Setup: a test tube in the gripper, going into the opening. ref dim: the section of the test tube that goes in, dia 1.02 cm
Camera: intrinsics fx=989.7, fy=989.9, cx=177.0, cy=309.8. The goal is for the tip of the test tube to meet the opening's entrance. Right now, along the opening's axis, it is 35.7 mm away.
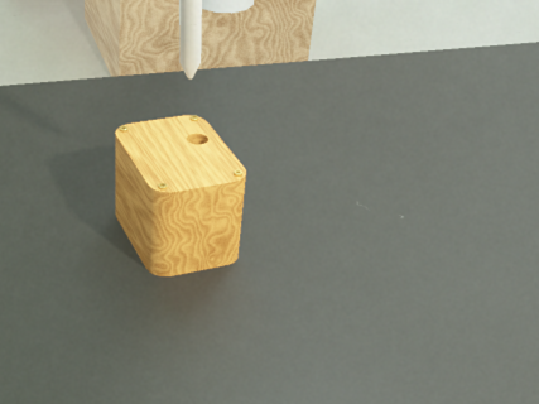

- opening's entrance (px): (197, 138)
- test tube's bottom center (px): (190, 77)
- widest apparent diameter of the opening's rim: 22 px
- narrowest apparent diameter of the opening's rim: 11 px
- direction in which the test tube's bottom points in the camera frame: [0.00, 0.66, 0.75]
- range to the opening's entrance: 51.5 cm
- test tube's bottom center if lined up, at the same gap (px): (201, 74)
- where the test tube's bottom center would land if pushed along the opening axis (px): (186, 141)
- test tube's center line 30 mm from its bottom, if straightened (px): (193, 18)
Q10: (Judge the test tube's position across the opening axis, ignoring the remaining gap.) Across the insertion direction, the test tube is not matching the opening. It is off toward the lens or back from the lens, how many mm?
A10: Toward the lens, 4 mm.
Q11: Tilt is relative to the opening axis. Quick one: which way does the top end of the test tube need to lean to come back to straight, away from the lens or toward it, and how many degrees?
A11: Away from the lens, 9°
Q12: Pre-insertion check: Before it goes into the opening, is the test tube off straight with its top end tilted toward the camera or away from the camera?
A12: Its top end is tilted 9° toward the camera.
